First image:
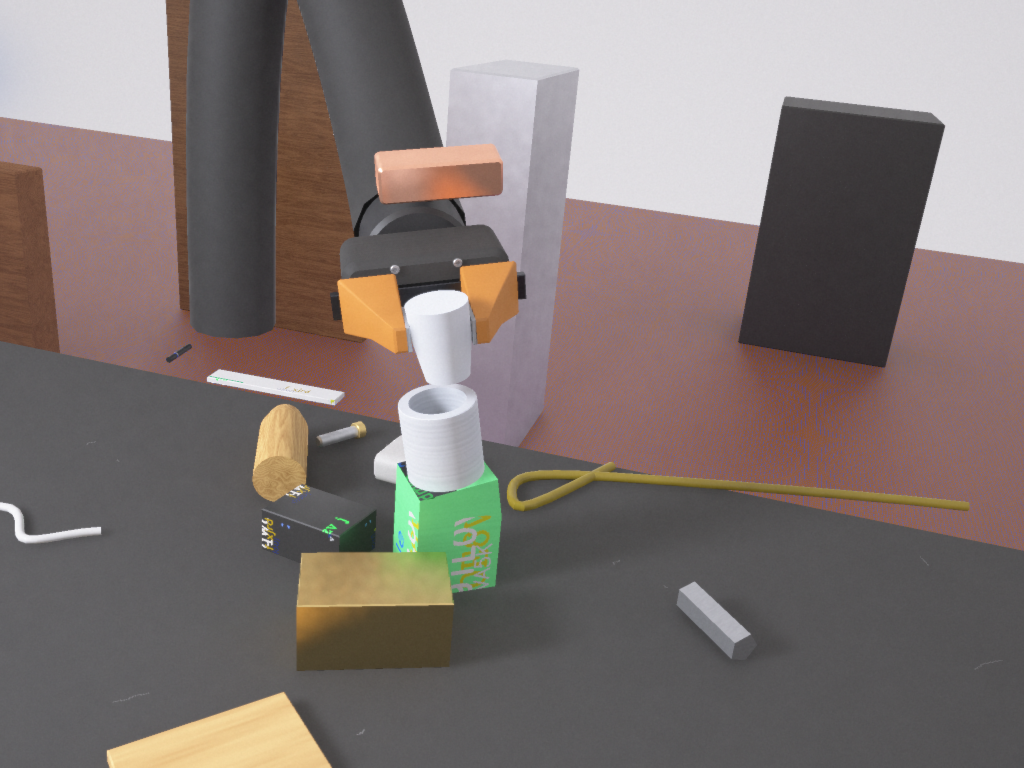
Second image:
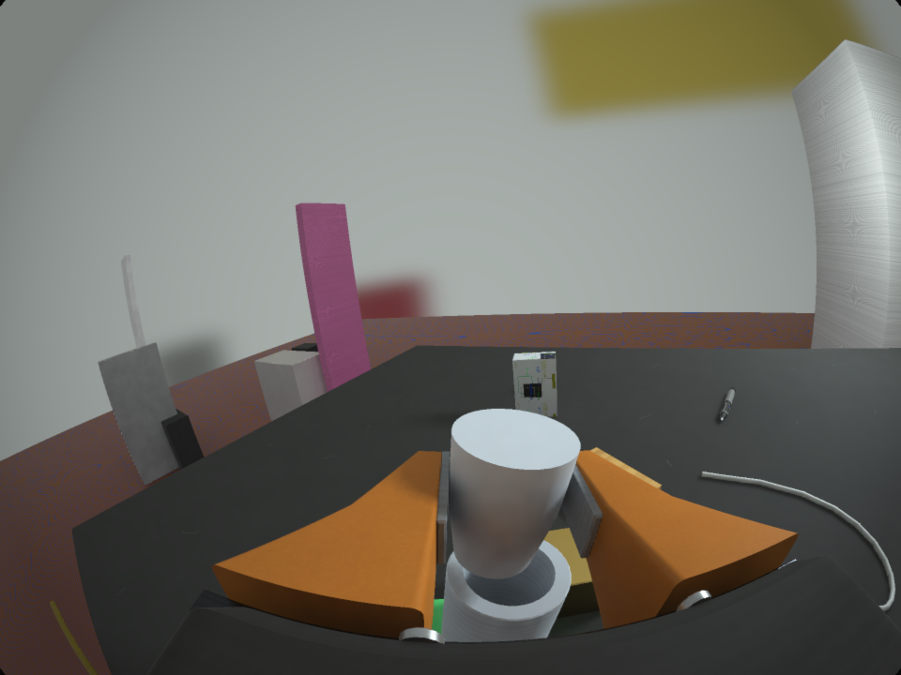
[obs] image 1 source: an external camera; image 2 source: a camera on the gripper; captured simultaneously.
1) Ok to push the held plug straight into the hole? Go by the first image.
Not yet. Tilt the held plug's tail end 2.1° right, pivoting on its leading end. Move the held plug 7 mm left and 3 mm closer to the camera. Then guide it straight in.
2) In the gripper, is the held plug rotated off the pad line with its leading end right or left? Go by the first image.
right
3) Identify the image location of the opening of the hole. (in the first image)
[437, 400]
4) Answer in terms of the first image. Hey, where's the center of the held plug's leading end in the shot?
[447, 375]
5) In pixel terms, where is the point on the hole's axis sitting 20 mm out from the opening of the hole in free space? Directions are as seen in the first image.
[432, 365]
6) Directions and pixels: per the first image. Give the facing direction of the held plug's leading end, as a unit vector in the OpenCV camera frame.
[0.11, 0.89, 0.45]
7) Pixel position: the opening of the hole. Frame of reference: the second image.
[509, 570]
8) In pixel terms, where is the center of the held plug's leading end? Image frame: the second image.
[492, 550]
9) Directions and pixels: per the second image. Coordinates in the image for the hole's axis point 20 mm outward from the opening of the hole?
[519, 527]
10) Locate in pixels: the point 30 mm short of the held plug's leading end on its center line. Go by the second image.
[510, 468]
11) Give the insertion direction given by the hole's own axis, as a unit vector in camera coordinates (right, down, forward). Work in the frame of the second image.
[-0.05, 0.98, 0.20]
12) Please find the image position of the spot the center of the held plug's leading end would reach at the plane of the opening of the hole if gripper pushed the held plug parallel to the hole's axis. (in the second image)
[488, 575]
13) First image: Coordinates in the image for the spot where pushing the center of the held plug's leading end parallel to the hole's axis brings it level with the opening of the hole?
[450, 396]
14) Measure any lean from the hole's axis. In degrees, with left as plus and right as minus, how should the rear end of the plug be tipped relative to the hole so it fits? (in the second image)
+2.0°
